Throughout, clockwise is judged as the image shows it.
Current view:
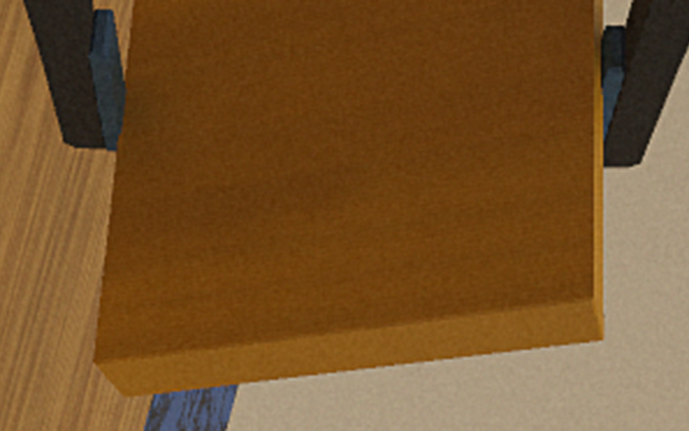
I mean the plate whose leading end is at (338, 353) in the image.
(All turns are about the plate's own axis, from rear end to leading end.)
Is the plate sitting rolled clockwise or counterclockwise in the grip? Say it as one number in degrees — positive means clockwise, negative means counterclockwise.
-18
